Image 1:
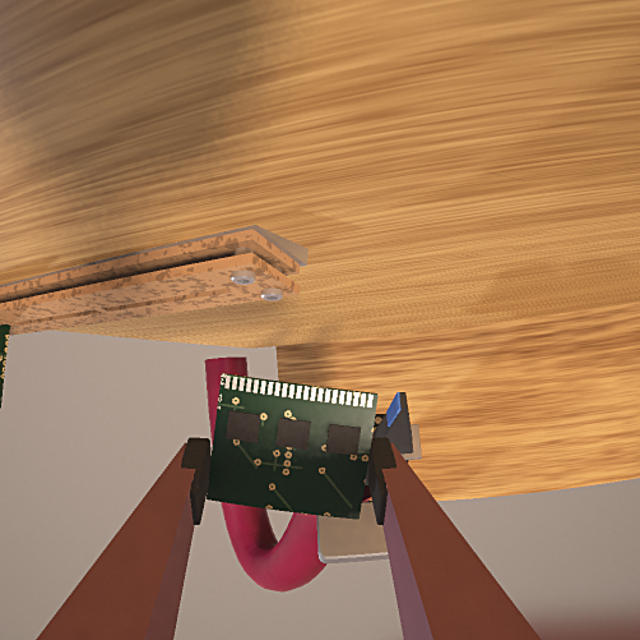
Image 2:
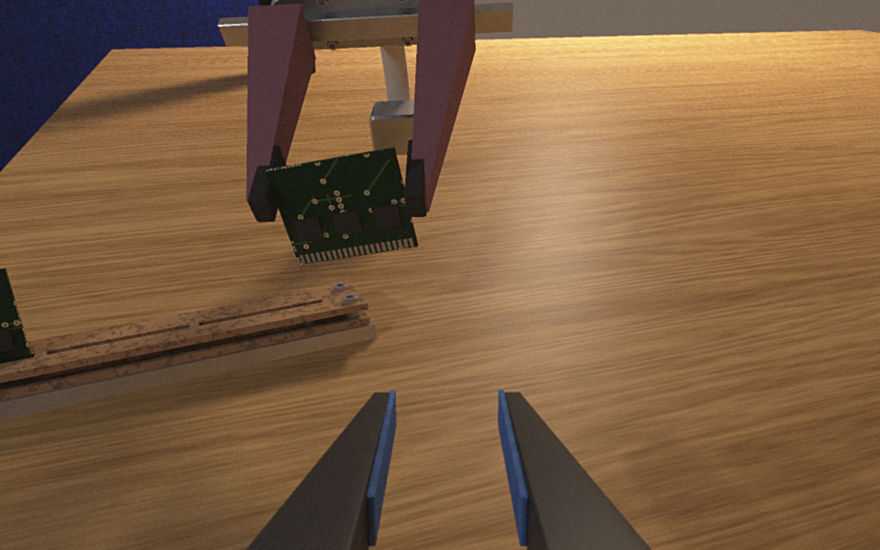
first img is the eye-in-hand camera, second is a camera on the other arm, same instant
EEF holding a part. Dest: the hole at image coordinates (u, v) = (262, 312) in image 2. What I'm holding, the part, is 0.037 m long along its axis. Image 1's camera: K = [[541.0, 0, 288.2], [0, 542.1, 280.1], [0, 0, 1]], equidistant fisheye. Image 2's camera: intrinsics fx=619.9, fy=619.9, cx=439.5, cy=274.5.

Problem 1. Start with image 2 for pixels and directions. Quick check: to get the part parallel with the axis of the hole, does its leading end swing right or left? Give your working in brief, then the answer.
Leading end at (358, 255)
30 mm back along its center line: (334, 178)
If it were straight, that would be at (350, 171)
The difference has a component of 17.0 px left
At about 2.99 px/mm, that's 17.0 / 2.99 = 5.7 mm
Its back end leans asin(5.7 / 30) = 11° that way, so its leading end points right
Answer: left
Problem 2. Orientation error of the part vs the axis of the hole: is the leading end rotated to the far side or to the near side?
far side
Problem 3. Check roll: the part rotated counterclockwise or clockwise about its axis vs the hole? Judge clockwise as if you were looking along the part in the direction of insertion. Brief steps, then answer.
Across its leading end, its midline runs from (300, 264) to (417, 246)
Matched to the hole, that would run from (300, 277) to (413, 233)
So it's rolled about 26° clockwise
Answer: clockwise
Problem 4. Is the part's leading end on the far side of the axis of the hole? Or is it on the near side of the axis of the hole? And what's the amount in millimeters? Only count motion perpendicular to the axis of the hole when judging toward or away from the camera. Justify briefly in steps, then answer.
Image 2: leading end at (358, 255), hole at (262, 312)
Image 1: leading end at (300, 384), hole at (162, 301)
Let g be the gap along the axis, d the offset away from image 2's camera, and s the offset to the right in image 2
s ≈ 36.7 mm
In image 2 it looks 14.7 mm out along the axis: 0.93 g + 0.36 d - 0.03 s = 14.7
In image 1 it looks 20.1 mm out along the axis: 0.96 g - 0.25 d - 0.15 s = 20.1
Solving: g = 22.8 mm, d = -15.0 mm
Answer: near side, 15.0 mm
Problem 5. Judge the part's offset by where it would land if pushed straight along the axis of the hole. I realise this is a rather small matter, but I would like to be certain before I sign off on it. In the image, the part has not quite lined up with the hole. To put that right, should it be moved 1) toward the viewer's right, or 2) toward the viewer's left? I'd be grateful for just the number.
2
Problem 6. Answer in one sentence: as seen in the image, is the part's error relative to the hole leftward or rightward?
Its error is rightward.
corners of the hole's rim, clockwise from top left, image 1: (101, 308), (225, 288), (232, 292), (109, 311)
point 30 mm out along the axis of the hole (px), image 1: (155, 405)
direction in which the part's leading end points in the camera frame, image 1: [0.13, -0.99, 0.10]
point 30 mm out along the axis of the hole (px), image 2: (251, 236)
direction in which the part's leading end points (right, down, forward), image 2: [0.19, 0.83, 0.53]
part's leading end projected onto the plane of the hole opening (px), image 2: (364, 313)
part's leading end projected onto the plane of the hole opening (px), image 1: (299, 305)
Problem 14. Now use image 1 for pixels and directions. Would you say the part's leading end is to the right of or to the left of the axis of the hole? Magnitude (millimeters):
right, 39.7 mm
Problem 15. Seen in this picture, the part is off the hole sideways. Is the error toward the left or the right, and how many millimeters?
Toward the right, 39.7 mm
